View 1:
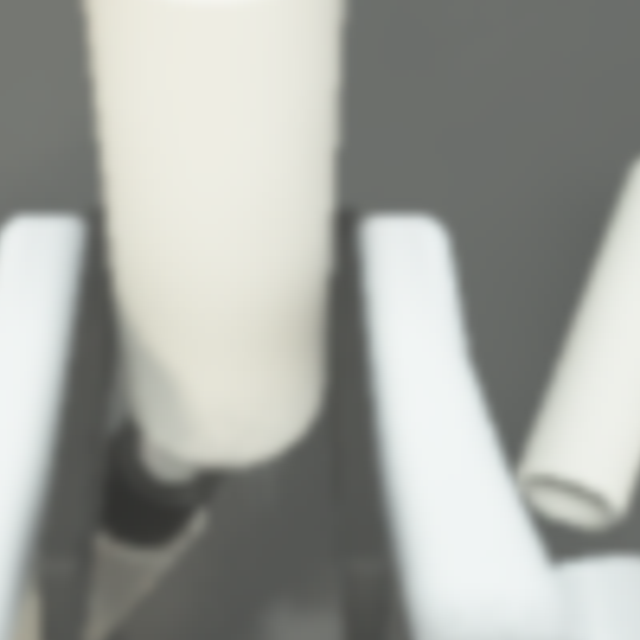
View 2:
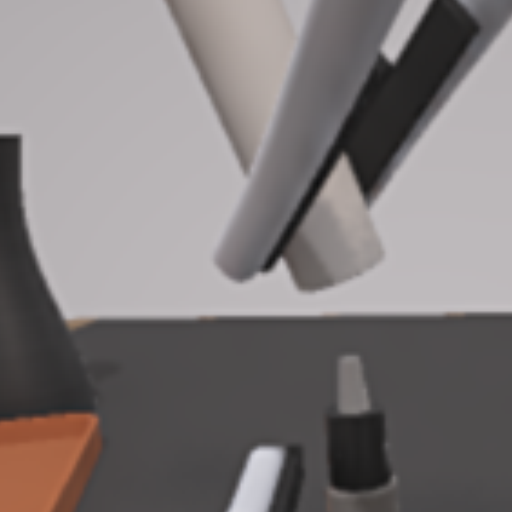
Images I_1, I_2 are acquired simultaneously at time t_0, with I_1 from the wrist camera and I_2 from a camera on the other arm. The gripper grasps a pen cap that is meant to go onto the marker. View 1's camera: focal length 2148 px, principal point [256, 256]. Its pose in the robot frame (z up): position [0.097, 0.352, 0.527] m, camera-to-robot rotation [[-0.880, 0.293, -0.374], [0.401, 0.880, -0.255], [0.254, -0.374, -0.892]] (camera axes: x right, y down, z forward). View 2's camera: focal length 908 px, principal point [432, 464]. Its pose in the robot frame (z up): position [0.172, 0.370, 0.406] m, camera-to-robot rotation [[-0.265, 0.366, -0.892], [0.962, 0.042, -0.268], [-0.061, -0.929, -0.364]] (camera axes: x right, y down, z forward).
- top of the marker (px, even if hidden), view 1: [197, 418]
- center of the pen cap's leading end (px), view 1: [224, 380]
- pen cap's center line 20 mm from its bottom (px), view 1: [220, 224]
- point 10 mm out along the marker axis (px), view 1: [227, 377]
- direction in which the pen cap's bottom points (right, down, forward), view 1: [0.00, 0.55, 0.83]
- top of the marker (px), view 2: [348, 358]
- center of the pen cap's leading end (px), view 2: [341, 272]
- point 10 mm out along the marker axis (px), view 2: [342, 295]
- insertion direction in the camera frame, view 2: [0.06, 0.93, 0.36]
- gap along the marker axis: 14 mm
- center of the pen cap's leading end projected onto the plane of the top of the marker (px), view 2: [350, 361]
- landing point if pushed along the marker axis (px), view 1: [181, 436]
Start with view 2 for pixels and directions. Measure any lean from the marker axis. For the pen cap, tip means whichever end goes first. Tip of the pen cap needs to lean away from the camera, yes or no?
No
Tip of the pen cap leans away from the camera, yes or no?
Yes
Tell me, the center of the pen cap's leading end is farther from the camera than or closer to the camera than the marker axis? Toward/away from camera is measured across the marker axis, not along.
closer
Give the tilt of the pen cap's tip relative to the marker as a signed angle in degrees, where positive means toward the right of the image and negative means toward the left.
+18.0°
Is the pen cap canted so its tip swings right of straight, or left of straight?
Right
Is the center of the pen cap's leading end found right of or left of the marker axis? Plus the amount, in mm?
0 mm
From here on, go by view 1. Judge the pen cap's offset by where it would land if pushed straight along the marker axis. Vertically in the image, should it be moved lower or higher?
Higher
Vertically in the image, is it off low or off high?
Low
